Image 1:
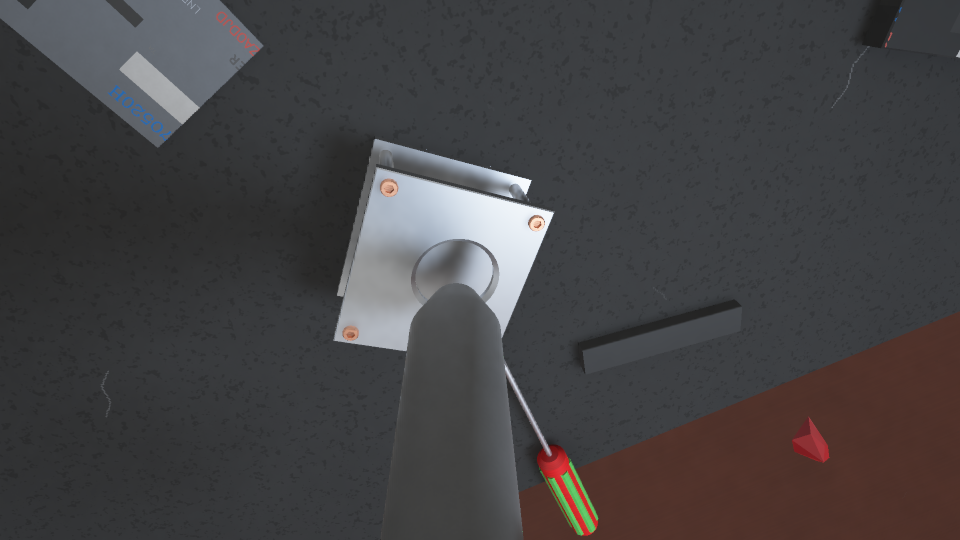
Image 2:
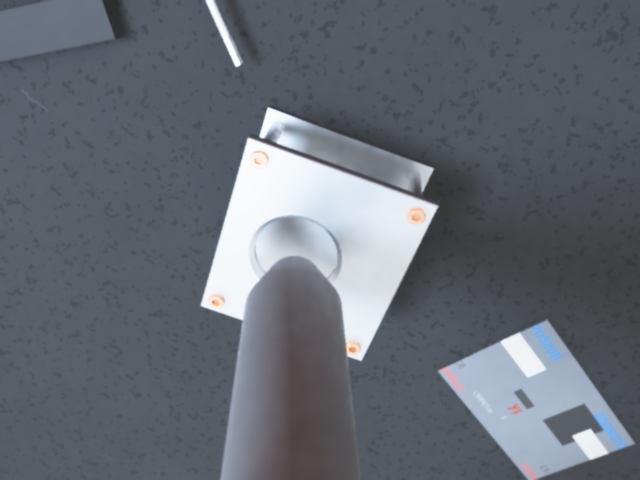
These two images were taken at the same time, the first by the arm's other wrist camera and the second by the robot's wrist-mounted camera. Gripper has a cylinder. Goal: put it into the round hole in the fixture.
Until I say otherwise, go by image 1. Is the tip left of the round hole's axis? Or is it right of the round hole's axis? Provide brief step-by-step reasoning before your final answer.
Tip at (455, 304), round hole at (455, 278)
Gap along the axis ≈ 15.0 mm
Pushed straight in, it lands at (450, 282)
Its miss has a component of 6.3 px left
Scale that way ≈ 2.68 px/mm
Offset = 6.3 / 2.68 = 2.4 mm
Answer: left

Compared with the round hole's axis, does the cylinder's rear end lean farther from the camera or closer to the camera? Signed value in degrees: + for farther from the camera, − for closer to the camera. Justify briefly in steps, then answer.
Tip at (455, 304)
50 mm back along its center line: (454, 405)
If it were straight, that would be at (482, 404)
The difference has a component of 5.2 px closer to the camera
At about 2.68 px/mm, that's 5.2 / 2.68 = 1.9 mm
Its rear end leans asin(1.9 / 50) = 2° that way, so its tip points farther from the camera
Answer: -2

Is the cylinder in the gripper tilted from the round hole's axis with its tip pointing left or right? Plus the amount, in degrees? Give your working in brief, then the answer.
Tip at (455, 304)
50 mm back along its center line: (454, 405)
If it were straight, that would be at (482, 404)
The difference has a component of 27.1 px left
At about 3.7 px/mm, that's 27.1 / 3.7 = 7.3 mm
Its rear end leans asin(7.3 / 50) = 8° that way, so its tip points right
Answer: 8° right
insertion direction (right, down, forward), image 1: [-0.18, -0.49, 0.85]
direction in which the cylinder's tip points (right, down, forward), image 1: [-0.03, -0.49, 0.87]
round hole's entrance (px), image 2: (294, 257)
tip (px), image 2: (294, 278)
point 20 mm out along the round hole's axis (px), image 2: (285, 289)
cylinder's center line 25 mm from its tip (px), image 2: (293, 325)
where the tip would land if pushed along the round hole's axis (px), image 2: (300, 254)

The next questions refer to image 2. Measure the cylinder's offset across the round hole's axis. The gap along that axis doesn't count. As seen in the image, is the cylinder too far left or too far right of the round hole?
Too far right

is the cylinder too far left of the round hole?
no

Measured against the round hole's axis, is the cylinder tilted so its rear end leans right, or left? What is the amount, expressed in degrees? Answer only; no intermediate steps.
9° right

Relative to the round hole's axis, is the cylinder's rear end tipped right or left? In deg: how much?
9° right
